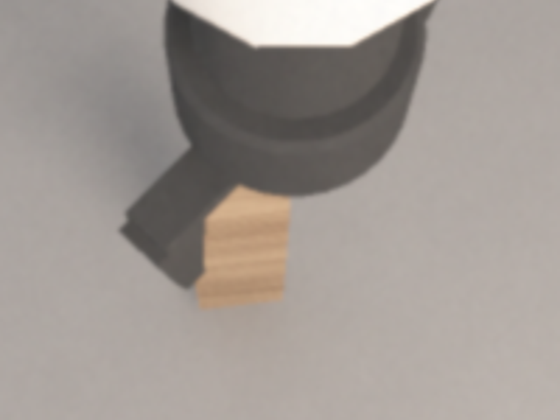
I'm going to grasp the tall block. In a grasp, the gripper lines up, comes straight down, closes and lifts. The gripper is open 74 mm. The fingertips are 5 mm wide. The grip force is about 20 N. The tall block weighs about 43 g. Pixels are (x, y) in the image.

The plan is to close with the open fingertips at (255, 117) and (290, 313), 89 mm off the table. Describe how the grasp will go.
It's held firmly, and lifts cleanly.
